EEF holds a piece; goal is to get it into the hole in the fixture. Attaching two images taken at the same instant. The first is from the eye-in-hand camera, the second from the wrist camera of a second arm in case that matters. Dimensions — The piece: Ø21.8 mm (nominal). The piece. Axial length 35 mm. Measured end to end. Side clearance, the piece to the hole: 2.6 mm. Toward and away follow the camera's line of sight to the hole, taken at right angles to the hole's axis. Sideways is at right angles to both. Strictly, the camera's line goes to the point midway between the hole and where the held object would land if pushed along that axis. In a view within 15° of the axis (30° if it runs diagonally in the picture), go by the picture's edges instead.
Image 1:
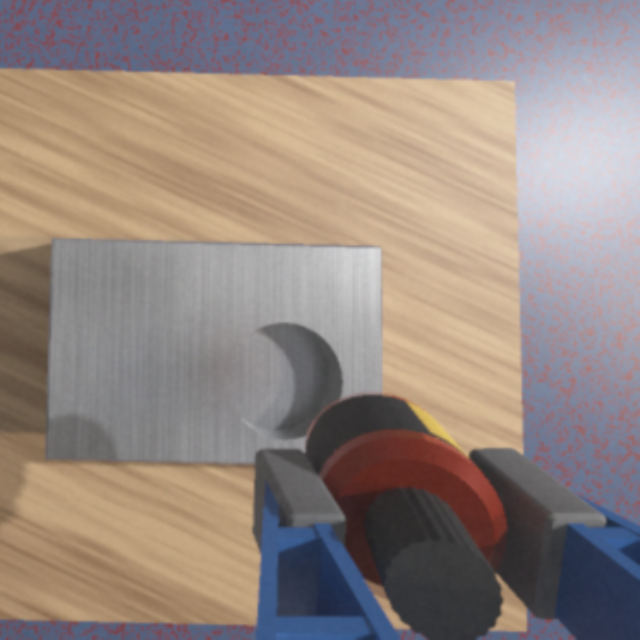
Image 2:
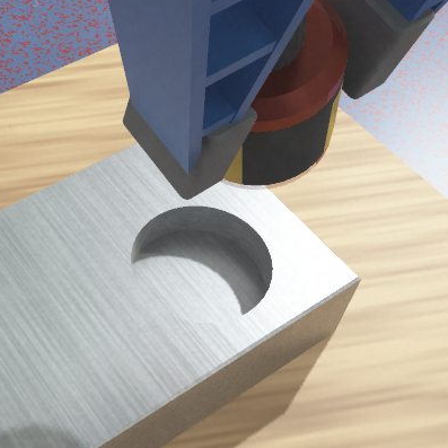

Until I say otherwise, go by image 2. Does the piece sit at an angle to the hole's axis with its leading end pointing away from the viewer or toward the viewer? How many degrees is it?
away, 16°

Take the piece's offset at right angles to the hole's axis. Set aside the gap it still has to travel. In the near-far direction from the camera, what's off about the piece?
It's too near the camera.

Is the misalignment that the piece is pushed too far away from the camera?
No

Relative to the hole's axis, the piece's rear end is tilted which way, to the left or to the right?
left
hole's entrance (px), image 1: (285,380)
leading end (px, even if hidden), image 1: (374,454)
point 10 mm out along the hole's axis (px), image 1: (301,390)
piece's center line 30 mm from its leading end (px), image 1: (427,561)
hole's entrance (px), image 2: (201,261)
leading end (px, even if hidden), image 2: (256,130)
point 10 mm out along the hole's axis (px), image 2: (208,229)
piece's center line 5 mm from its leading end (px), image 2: (256,113)
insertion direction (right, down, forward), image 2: [-0.02, 0.61, 0.79]
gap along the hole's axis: 39.0 mm
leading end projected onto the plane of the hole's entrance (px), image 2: (220,274)
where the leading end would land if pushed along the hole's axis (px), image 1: (289,399)

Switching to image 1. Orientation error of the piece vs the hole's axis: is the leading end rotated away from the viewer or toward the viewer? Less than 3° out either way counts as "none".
away

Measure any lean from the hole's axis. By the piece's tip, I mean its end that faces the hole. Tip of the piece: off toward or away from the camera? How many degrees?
Away, 12°
